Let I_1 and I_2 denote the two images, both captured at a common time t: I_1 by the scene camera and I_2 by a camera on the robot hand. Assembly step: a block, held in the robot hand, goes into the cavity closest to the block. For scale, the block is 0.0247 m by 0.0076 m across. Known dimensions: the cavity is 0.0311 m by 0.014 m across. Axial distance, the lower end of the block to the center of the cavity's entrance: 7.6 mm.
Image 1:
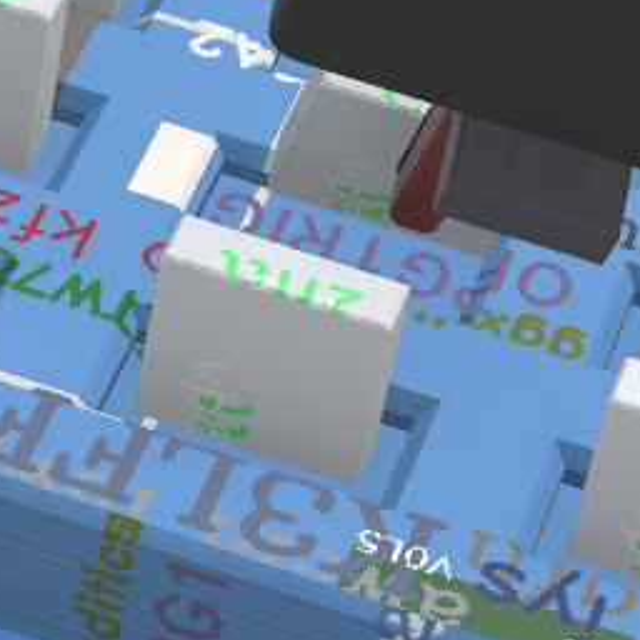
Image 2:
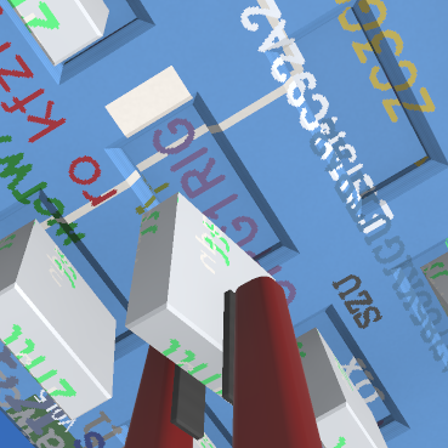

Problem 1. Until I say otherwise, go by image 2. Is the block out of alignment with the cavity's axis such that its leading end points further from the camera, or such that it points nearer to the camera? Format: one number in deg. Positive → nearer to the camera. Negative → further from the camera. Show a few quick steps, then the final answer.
If it were straight, the block would be seen about 27° from end-on
It's seen about 44° from end-on
Its tail end leans 44 - 27 = 17° further from the camera, so its leading end points nearer to the camera
Final answer: 17
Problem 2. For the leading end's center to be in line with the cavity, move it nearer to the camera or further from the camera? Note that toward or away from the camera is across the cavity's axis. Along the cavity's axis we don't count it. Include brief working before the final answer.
Image 2: leading end at (211, 246), cavity at (206, 203)
Image 1: leading end at (381, 197), cavity at (341, 227)
Let g be the gap along the axis, d the offset away from image 2's camera, and s the offset to the right in image 2
s ≈ -0.6 mm
In image 2 it looks 7.0 mm out along the axis: 0.4 g + 0.92 d + 0.01 s = 7.0
In image 1 it looks 4.0 mm out along the axis: 0.75 g - 0.32 d + 0.58 s = 4.0
Solving: g = 7.6 mm, d = 4.3 mm
Final answer: Nearer
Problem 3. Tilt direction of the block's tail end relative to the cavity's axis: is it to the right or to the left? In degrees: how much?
10 degrees left
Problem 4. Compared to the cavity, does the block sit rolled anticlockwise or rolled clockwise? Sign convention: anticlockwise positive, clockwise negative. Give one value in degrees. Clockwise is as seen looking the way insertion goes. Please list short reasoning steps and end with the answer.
Across its leading end, its midline runs from (195, 255) to (227, 237)
Matched to the cavity, that would run from (193, 253) to (229, 239)
So it's rolled about 9° anticlockwise
Final answer: 9
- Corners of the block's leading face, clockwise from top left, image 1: (282, 139), (491, 205), (480, 256), (270, 190)
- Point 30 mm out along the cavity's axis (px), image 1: (386, 18)
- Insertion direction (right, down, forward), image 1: [-0.08, 0.75, 0.66]
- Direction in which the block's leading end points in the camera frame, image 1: [-0.17, 0.50, 0.85]
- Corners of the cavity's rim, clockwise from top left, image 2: (120, 152), (193, 107), (285, 250), (217, 290)
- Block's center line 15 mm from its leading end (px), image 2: (208, 317)
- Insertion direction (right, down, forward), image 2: [-0.12, -0.35, 0.93]
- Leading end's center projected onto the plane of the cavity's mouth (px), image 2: (207, 226)
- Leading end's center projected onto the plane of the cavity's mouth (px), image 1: (369, 249)
